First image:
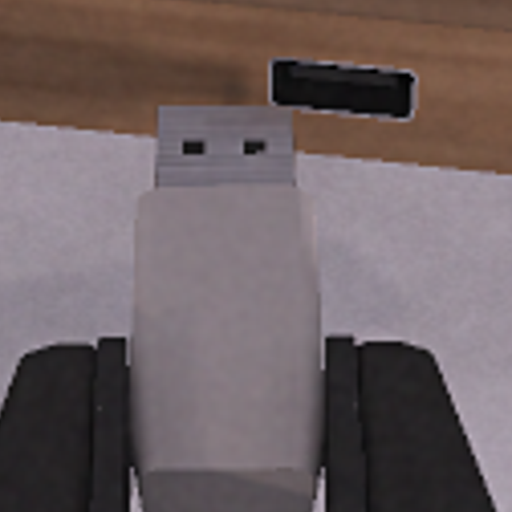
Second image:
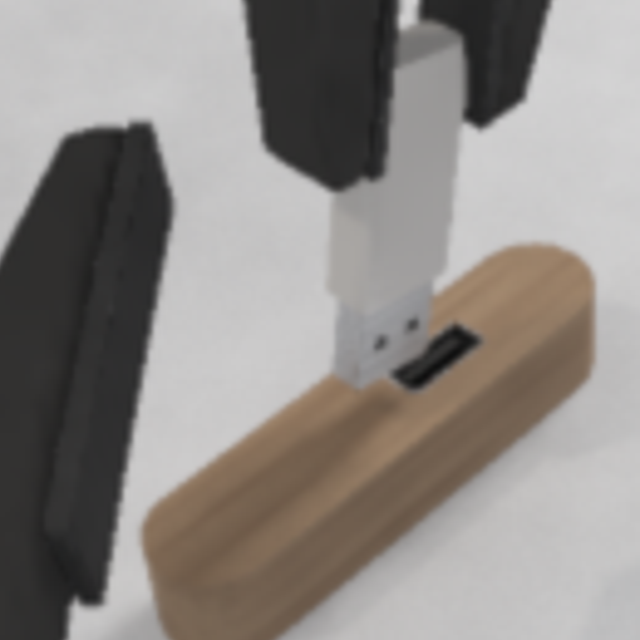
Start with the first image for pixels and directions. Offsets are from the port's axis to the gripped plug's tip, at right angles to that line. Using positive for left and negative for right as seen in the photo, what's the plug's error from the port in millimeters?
+9.5 mm
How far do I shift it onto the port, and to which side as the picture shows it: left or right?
9.5 mm to the right
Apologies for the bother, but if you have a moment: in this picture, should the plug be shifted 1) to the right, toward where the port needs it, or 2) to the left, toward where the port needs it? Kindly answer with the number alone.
1
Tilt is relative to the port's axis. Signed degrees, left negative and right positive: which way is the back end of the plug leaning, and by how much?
+10°
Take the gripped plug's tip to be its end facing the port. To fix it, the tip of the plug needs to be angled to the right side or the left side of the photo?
It needs to be angled to the right side.
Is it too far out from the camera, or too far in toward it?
Too far out from the camera, 1.9 mm.
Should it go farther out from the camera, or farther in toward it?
Farther in toward the camera, 1.9 mm.
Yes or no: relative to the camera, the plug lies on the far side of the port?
Yes
